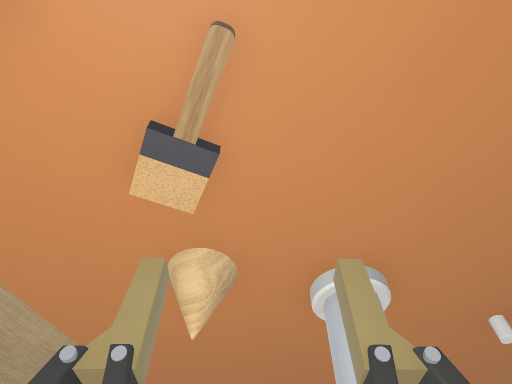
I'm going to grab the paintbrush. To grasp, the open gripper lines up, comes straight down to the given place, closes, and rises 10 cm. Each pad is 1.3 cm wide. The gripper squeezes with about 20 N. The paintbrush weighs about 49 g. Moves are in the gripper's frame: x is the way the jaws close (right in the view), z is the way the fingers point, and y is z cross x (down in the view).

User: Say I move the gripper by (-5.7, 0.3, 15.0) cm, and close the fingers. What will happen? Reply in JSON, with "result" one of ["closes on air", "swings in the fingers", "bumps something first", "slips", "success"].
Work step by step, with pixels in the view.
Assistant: Open fingertips: (133, 114) and (222, 115)
Their height above the table: 0.8 cm
Way in: clear.
The fingers overlap it by 0.4 cm from their tips.
Width at the pads: 2.1 cm
Once gripped, the pads press on it head-on.
Weight: about 49 g
Center of mass: (182, 145), 2.9 cm horizontally from the middle of where it's gripped
The pads can hold that.
Answer: {"result": "success"}

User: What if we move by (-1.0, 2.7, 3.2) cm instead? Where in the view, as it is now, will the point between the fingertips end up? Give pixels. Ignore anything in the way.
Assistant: (233, 254)

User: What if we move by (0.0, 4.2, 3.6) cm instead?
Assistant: (251, 267)

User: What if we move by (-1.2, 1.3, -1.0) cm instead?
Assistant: (223, 308)

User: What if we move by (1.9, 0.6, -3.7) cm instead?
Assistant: (308, 370)

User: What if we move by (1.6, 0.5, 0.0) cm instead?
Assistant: (289, 277)

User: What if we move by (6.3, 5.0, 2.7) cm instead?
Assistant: (364, 288)

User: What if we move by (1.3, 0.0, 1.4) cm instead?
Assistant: (280, 244)

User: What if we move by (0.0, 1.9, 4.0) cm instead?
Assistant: (252, 232)
